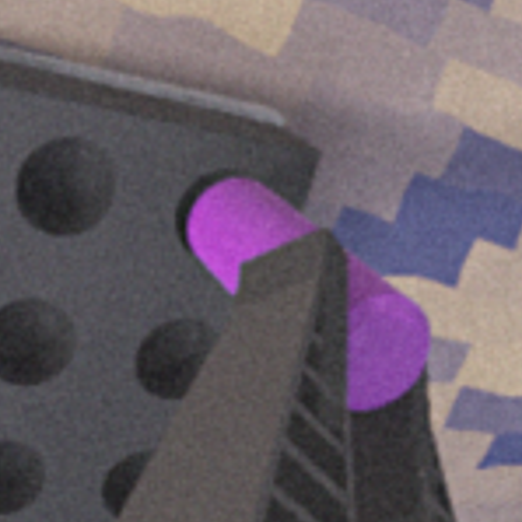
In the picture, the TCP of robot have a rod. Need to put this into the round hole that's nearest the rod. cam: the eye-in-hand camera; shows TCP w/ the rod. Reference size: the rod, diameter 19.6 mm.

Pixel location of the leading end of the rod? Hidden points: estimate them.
[231, 221]

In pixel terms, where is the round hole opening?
[221, 215]

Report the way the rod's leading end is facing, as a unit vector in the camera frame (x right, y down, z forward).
[-0.47, -0.27, 0.84]

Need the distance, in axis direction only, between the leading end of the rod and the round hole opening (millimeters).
16 mm

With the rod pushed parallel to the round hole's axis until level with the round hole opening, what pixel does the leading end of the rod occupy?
[205, 196]

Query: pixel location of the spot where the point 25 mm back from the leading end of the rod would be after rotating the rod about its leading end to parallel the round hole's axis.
[281, 268]

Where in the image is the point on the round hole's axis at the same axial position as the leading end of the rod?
[248, 241]

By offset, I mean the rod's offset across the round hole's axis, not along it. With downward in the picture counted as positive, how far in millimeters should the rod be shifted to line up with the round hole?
+5 mm

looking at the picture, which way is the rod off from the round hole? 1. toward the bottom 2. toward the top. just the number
2

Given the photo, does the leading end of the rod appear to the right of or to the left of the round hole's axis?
left

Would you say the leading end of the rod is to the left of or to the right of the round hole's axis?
left

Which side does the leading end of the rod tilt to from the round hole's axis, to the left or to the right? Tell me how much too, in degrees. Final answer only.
right, 1°
